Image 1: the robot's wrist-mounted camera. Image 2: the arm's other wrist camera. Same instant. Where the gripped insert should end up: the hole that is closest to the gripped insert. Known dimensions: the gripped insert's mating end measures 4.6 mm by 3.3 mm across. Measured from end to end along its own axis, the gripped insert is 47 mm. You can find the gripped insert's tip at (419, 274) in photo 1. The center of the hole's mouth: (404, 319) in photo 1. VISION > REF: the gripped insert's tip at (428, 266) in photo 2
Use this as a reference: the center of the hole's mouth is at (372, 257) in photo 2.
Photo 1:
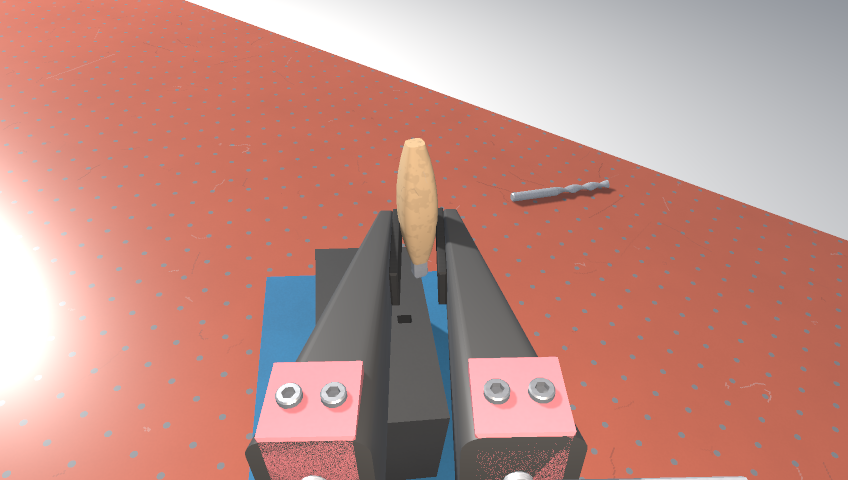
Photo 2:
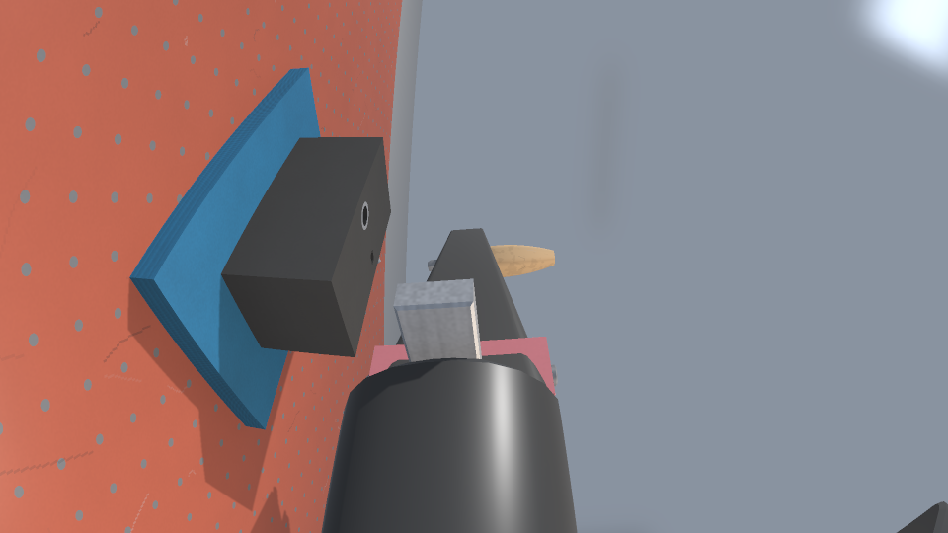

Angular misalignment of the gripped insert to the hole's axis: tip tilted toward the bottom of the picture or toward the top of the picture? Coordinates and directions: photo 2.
Down

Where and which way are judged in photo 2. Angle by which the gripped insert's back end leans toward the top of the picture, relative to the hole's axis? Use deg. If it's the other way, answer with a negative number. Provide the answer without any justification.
7

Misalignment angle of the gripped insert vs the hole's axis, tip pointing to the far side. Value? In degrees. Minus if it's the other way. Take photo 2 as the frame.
2

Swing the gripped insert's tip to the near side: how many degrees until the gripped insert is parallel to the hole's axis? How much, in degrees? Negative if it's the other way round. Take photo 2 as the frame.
2

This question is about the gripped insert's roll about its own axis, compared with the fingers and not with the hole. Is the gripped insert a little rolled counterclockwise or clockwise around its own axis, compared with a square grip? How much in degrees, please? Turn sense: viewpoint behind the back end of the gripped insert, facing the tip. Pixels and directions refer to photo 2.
Counterclockwise, 21°

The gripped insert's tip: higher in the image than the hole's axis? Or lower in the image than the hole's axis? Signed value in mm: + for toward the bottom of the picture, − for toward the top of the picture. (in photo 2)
2.5

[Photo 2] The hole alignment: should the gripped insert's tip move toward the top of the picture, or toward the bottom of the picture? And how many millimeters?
Up, 2.5 mm

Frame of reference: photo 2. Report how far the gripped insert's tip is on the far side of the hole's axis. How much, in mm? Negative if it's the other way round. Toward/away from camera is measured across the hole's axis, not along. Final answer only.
2.1

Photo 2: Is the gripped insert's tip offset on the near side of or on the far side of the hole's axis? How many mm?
Far side, 2.1 mm
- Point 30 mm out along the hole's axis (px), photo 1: (411, 254)
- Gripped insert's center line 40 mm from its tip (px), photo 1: (415, 166)
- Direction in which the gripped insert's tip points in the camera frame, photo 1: [0.02, 0.79, 0.62]
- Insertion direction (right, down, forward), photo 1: [-0.10, 0.76, 0.65]
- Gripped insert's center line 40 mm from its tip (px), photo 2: (534, 259)
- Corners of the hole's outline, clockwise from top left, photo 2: (372, 249), (374, 258), (372, 265), (370, 256)
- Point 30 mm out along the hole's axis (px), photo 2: (451, 261)
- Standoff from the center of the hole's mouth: 21.3 mm
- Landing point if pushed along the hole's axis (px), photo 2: (373, 263)
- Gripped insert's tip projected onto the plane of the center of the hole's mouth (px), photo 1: (414, 319)
